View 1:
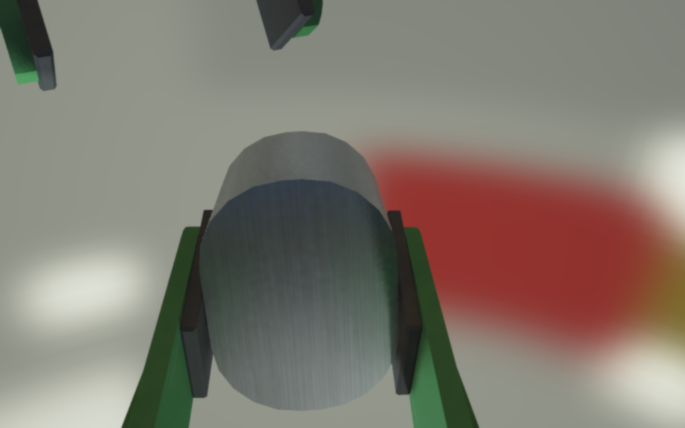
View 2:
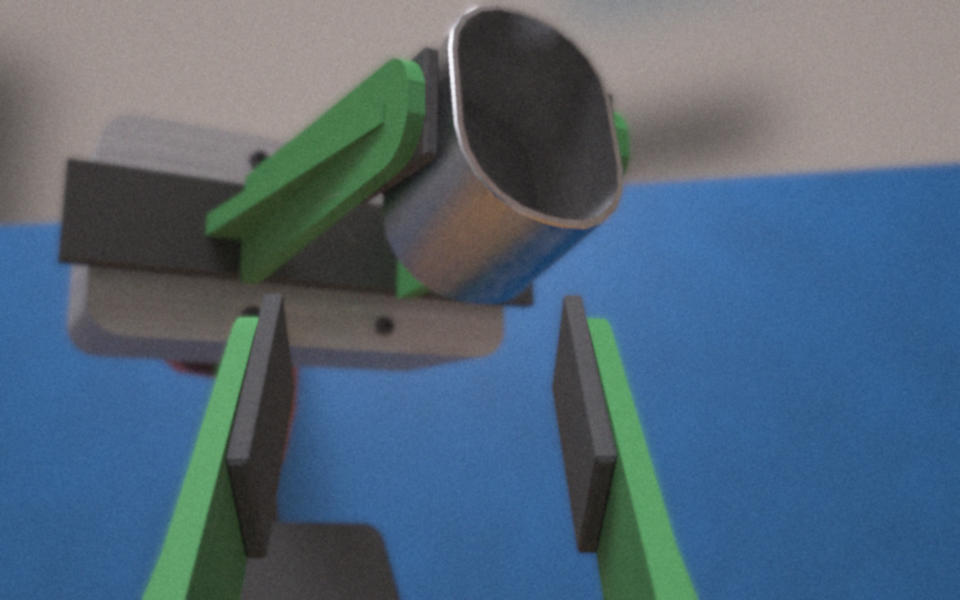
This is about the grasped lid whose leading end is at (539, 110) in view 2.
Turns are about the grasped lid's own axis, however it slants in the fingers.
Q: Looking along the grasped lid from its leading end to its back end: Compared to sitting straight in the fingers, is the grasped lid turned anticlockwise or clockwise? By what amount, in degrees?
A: clockwise, 4.4°
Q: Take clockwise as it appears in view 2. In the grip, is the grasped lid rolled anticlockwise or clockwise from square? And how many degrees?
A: clockwise, 4.4°
